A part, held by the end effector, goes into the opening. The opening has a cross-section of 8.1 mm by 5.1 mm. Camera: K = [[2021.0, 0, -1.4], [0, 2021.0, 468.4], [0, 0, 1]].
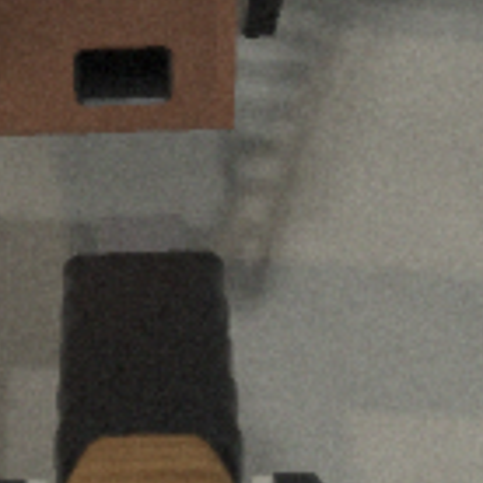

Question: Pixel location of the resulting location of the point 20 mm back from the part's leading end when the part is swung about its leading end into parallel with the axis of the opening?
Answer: (146, 381)
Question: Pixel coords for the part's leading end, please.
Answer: (142, 235)
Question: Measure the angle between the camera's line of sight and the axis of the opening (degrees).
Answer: 31
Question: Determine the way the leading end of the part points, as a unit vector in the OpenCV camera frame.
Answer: [0.05, -0.52, 0.85]
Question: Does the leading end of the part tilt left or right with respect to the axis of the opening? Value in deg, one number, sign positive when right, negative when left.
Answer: 0
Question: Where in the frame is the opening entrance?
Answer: (123, 76)
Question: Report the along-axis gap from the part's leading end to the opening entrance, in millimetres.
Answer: 13.2
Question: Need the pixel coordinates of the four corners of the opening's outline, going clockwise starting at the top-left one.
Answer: (77, 52), (168, 49), (169, 99), (79, 102)
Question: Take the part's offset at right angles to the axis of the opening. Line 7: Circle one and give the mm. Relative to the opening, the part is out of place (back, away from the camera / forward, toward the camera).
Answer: Back, away from the camera, 8.0 mm
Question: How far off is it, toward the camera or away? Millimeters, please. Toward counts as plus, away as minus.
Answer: -8.0 mm
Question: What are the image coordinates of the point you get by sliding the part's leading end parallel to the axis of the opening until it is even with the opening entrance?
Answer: (139, 152)
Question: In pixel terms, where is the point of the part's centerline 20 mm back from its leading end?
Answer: (145, 343)
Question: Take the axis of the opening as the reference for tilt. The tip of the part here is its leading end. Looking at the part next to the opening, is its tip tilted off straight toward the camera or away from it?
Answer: Its tip is tilted off away from the camera.
